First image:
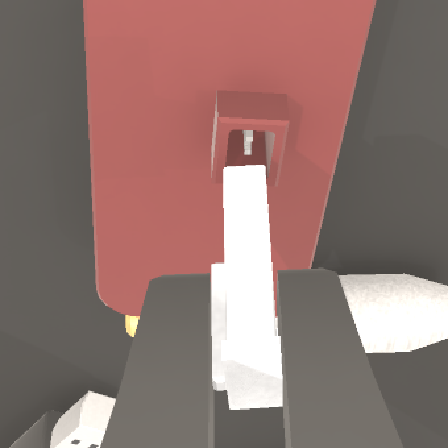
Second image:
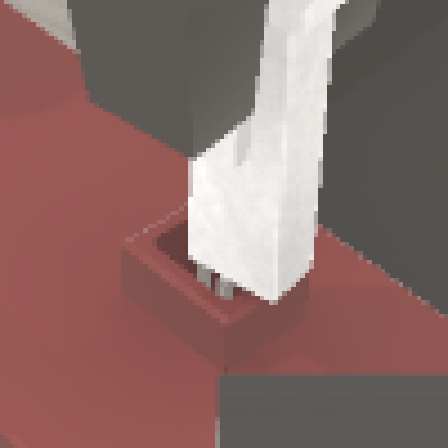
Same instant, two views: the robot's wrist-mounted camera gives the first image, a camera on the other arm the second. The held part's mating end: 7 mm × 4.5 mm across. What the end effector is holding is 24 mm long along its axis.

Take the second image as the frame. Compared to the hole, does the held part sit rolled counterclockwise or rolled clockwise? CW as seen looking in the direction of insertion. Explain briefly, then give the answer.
Across its tip, its midline runs from (205, 239) to (293, 287)
Matched to the hole, that would run from (211, 234) to (288, 292)
So it's rolled about 9° counterclockwise
Final answer: counterclockwise
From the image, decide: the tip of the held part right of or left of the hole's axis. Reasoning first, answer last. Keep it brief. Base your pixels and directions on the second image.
Tip at (249, 263), hole at (215, 254)
Gap along the axis ≈ 1.6 mm
Pushed straight in, it lands at (248, 280)
Its miss has a component of 34.1 px right
Scale that way ≈ 15.44 px/mm
Offset = 34.1 / 15.44 = 2.2 mm
Final answer: right
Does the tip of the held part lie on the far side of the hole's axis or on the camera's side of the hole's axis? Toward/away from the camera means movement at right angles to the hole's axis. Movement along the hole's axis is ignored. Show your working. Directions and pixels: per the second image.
The second image: tip at (249, 263), hole at (215, 254)
The first image: tip at (245, 186), hole at (249, 155)
Let g be the gap along the axis, d the offset away from the second image's camera, and s the offset to the right in the second image
s ≈ 2.2 mm
In the second image it looks -0.5 mm out along the axis: 0.72 g + 0.7 d - 0.01 s = -0.5
In the first image it looks 3.3 mm out along the axis: 0.7 g - 0.42 d + 0.58 s = 3.3
Solving: g = 1.5 mm, d = -2.3 mm
Final answer: camera's side
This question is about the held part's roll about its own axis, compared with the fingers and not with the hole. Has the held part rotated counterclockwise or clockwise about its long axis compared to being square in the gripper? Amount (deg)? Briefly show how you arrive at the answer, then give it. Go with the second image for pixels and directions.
Across its tip, its midline runs from (205, 239) to (293, 287)
Square in the fingers, that would run from (207, 237) to (292, 288)
So it's rolled about 2° counterclockwise
Final answer: 2 deg counterclockwise
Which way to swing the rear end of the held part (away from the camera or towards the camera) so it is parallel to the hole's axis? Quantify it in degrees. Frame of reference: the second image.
0 deg
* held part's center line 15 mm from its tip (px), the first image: (250, 300)
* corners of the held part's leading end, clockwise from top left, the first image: (222, 165), (264, 162), (267, 206), (227, 209)
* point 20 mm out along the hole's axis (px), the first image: (256, 310)
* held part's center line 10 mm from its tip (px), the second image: (256, 145)
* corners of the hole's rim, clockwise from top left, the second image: (149, 242), (203, 207), (282, 266), (227, 302)
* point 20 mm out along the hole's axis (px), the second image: (226, 10)
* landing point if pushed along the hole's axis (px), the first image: (245, 176)
